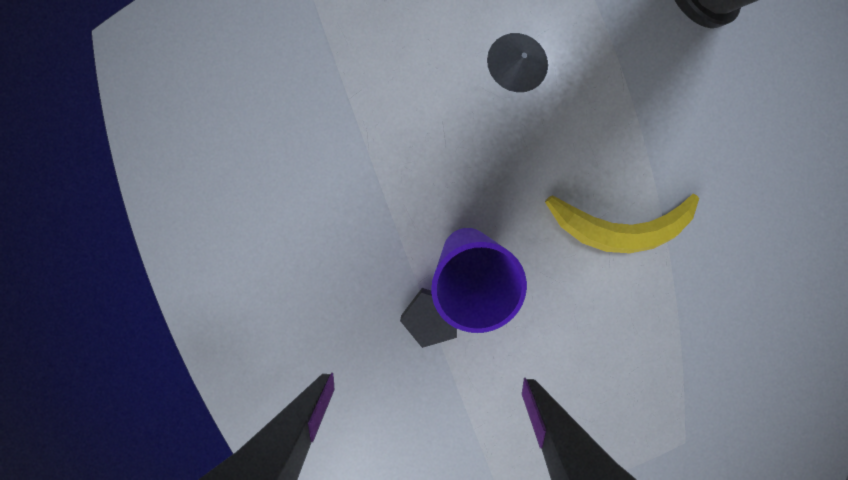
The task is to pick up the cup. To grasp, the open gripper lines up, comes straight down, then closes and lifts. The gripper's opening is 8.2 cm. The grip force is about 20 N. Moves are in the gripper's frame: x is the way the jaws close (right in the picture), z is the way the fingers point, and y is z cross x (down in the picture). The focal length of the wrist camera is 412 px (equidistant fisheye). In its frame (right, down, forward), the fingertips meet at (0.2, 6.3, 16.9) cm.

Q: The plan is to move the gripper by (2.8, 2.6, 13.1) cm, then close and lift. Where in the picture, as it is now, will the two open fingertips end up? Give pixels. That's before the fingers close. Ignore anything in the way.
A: (413, 322) and (521, 323)

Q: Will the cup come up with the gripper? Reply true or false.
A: false

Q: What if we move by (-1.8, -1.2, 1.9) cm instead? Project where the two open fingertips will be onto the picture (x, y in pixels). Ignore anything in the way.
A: (304, 337) and (479, 344)

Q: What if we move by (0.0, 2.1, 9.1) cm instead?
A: (366, 338) and (492, 341)

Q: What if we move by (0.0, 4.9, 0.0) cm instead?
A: (342, 462) and (509, 466)

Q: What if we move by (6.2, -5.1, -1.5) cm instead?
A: (491, 286) and (686, 285)

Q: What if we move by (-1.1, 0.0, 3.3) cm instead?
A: (328, 346) and (489, 351)

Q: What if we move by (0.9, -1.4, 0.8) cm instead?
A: (356, 347) and (541, 350)

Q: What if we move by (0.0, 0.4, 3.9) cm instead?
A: (350, 350) and (507, 354)
